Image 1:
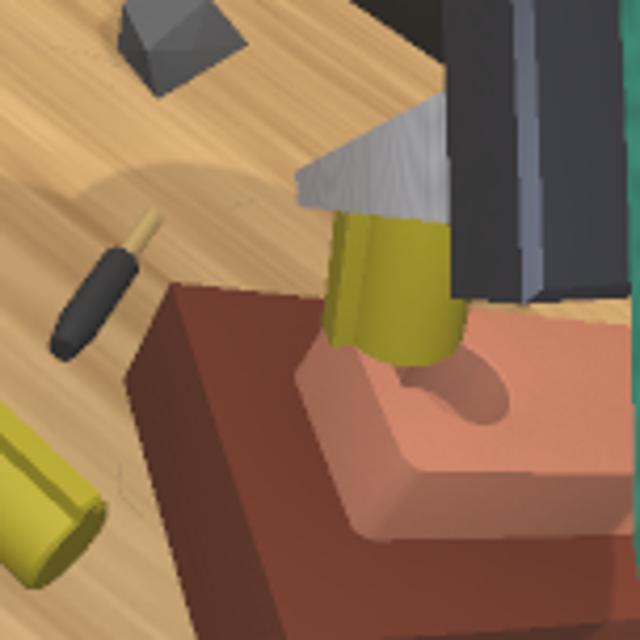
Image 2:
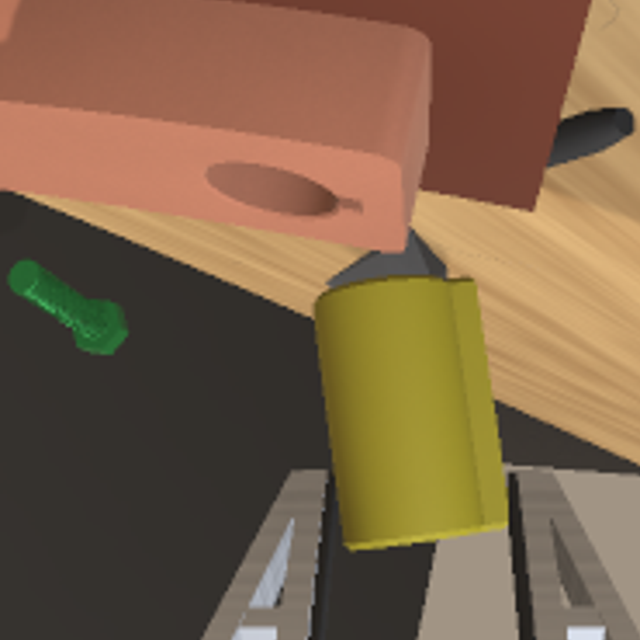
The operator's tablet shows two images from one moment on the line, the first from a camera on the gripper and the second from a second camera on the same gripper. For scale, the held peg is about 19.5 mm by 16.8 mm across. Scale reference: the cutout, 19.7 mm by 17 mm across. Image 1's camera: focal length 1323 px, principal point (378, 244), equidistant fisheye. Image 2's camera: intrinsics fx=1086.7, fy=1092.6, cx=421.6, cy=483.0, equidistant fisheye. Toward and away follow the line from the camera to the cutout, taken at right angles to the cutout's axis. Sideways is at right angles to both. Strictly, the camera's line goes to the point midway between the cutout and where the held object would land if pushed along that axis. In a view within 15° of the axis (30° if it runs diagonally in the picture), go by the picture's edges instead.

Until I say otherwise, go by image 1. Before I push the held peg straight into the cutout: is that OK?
No. Swing the held peg's back end 16.9° right and 10.9° farther from the camera, pivoting on its tip. Shift the held peg 11 mm right and 12 mm farther from the camera. Then slide it straight in.
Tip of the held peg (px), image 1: (402, 327)
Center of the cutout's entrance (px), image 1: (461, 379)
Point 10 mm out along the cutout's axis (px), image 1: (494, 333)
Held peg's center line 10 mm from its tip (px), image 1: (412, 272)
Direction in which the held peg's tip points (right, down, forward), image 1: [-0.11, 0.76, 0.64]
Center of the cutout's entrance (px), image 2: (270, 192)
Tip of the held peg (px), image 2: (381, 290)
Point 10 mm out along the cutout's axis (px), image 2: (251, 268)
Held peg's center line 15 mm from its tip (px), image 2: (398, 415)
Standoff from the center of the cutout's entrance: 10 mm
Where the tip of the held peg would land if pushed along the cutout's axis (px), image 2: (398, 214)
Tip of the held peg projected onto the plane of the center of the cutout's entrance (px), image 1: (371, 375)
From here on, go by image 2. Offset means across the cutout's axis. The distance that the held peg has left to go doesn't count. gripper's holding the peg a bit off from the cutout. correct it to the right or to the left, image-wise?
to the left
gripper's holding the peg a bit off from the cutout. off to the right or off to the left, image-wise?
to the right
